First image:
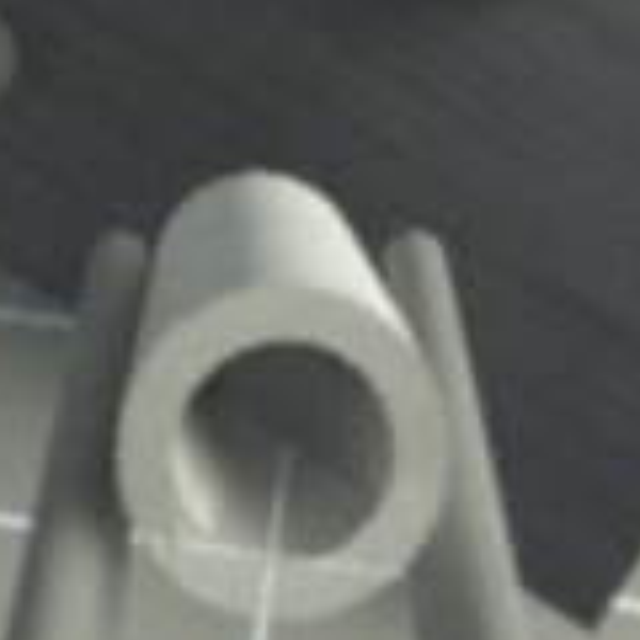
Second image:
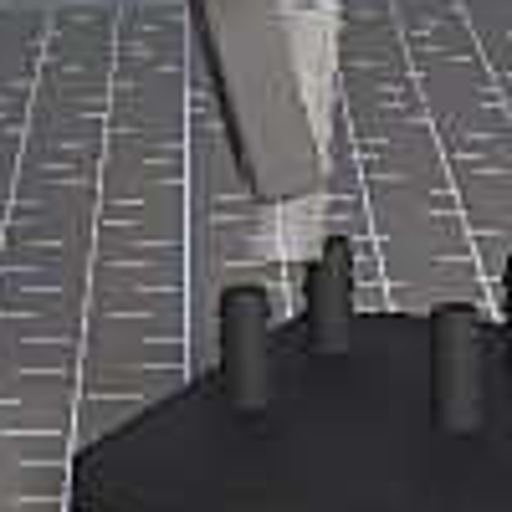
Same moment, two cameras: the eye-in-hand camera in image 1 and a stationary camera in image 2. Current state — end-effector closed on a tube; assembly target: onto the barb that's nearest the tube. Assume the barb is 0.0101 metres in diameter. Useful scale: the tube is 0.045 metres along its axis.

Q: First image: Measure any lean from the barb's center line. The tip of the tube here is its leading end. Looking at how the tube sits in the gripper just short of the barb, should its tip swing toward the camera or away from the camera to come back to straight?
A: Its tip should swing 4.6° toward the camera.

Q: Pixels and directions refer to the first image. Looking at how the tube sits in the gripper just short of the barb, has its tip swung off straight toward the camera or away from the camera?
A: Its tip has swung 4.6° away from the camera.

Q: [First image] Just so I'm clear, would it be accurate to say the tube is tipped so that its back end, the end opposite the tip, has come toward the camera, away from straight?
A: Yes

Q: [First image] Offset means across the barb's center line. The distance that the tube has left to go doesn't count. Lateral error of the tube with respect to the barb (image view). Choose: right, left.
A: Left

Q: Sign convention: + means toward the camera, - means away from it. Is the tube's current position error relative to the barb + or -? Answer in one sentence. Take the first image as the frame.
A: The error is +.

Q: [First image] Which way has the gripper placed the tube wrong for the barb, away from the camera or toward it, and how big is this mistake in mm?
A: Toward the camera, 8 mm.

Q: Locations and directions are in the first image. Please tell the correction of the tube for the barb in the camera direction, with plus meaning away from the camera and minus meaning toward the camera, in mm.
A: +8 mm

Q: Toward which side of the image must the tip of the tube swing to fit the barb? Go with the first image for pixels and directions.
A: Right
